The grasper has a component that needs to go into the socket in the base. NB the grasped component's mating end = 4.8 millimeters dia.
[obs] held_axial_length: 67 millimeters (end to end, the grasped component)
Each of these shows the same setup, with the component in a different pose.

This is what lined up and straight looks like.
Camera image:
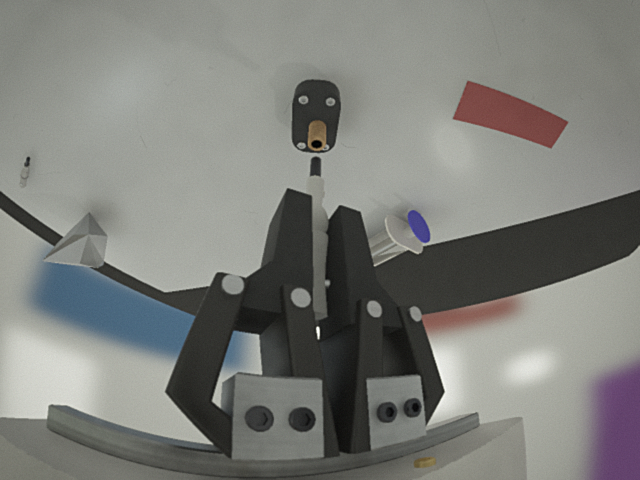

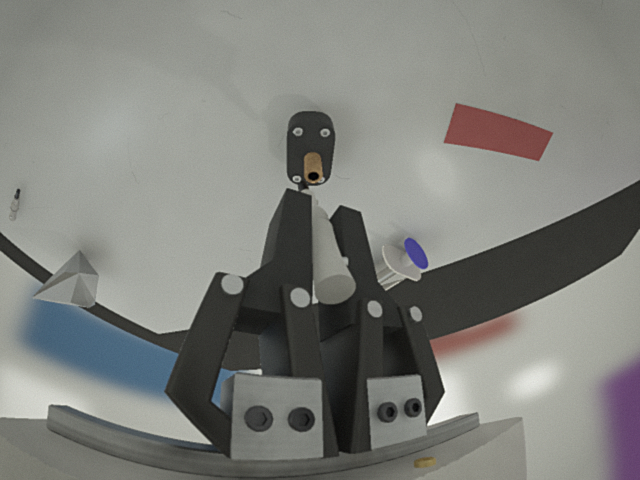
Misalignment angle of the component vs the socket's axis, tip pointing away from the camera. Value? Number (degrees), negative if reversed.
15
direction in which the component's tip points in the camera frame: [-0.16, -0.57, 0.81]
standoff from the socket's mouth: 2.6 mm
